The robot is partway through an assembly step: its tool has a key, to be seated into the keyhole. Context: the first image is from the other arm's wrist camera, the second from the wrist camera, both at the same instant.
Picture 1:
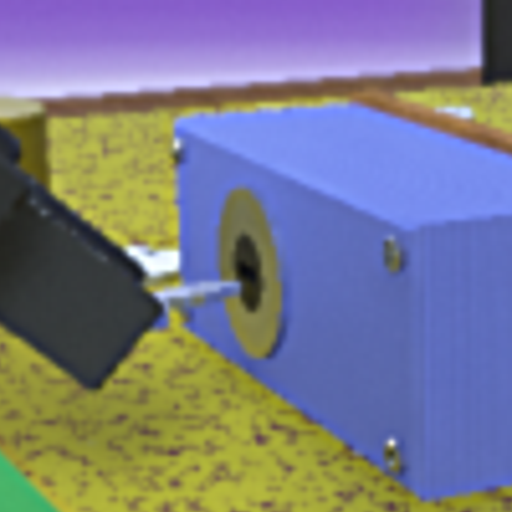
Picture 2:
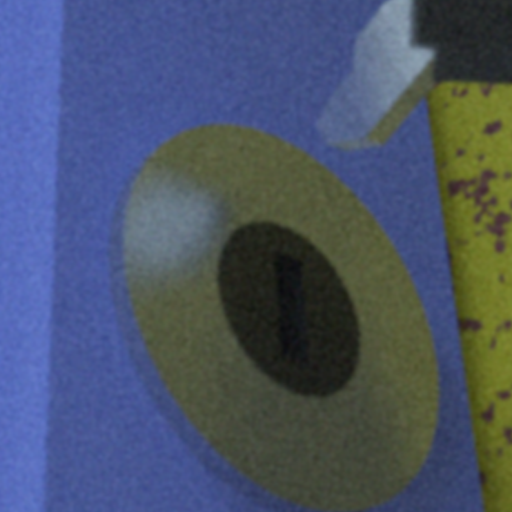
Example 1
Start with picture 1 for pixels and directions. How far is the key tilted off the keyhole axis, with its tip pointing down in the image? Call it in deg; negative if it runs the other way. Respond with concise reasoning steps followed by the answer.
Tip at (235, 286)
10 mm back along its center line: (188, 296)
If it were straight, that would be at (178, 293)
The difference has a component of 4.1 px down in the image
At about 6.11 px/mm, that's 4.1 / 6.11 = 0.7 mm
Its rear end leans asin(0.7 / 10) = 4° that way, so its tip points up in the image
Answer: -4
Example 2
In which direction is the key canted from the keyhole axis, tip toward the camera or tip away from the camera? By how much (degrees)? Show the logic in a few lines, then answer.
If it were straight, the key would be seen about 70° from end-on
It's seen about 51° from end-on
Its rear end leans 70 - 51 = 19° toward the camera, so its tip points away from the camera
Answer: away, 19 deg
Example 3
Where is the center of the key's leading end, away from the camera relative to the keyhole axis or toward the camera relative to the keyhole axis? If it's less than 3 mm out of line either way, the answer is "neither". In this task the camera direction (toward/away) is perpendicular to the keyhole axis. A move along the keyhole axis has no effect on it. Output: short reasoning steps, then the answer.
Picture 1: tip at (235, 286), keyhole at (248, 272)
Picture 2: tip at (330, 137), keyhole at (290, 307)
Let g be the gap along the axis, d the offset away from picture 1's camera, and s the offset downward in picture 1
s ≈ 2.1 mm
In picture 1 it looks 2.3 mm out along the axis: 0.94 g + 0.34 d = 2.3
In picture 2 it looks -9.0 mm across the axis (down is positive): 0.91 d + 0.41 s = -9.0
Solving: g = 6.4 mm, d = -10.8 mm
Answer: toward
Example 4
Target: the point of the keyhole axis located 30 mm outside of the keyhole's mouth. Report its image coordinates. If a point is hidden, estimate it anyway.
(79, 292)
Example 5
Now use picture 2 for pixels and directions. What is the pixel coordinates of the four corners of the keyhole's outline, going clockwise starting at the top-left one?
(273, 250), (300, 261), (308, 365), (279, 355)
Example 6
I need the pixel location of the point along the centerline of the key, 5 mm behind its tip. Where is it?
(371, 88)
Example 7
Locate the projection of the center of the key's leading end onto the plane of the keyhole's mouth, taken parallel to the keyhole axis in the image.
(274, 176)
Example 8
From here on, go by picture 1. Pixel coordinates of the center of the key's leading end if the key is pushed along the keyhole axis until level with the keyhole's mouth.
(271, 282)
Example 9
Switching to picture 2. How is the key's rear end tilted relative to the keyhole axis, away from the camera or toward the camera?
away
